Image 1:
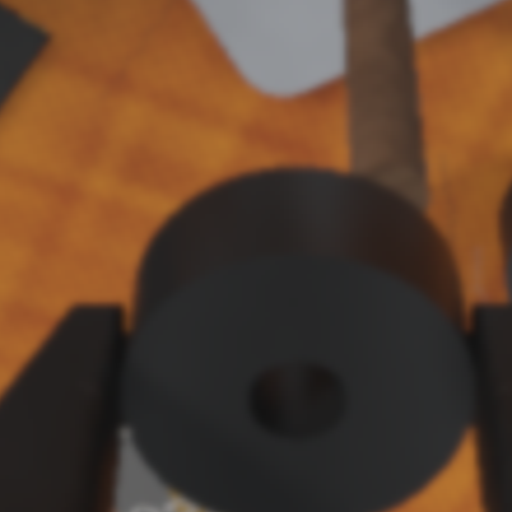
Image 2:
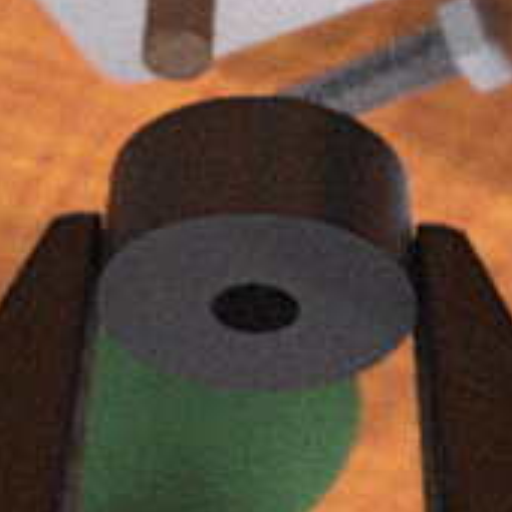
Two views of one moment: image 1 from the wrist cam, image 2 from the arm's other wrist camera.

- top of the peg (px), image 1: [390, 198]
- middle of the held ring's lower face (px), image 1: [297, 303]
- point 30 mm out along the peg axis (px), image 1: [409, 465]
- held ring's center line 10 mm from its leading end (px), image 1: [297, 391]
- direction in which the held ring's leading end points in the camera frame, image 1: [0.00, -0.56, 0.83]
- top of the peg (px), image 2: [176, 57]
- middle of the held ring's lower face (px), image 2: [258, 189]
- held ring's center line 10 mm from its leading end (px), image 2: [255, 297]
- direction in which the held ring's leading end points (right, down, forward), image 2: [0.06, -0.70, 0.71]
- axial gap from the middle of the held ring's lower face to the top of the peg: 13.8 mm
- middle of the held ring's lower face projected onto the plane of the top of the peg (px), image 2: [261, 62]
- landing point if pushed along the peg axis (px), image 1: [297, 194]

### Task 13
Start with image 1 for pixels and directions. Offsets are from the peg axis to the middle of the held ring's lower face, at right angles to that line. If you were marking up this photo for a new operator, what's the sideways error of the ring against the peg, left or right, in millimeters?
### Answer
Left, 7.2 mm

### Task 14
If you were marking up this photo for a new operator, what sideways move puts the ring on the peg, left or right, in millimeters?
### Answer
Right, 7.2 mm

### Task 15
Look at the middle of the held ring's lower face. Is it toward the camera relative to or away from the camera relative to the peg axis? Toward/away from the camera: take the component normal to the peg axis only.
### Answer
toward

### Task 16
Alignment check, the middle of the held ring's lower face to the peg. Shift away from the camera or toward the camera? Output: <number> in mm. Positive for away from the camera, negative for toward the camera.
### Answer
0.8

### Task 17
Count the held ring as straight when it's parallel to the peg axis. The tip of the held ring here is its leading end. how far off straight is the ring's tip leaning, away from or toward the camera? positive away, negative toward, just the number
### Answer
+2°

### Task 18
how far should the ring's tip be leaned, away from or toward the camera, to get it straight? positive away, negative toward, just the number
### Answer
-2°
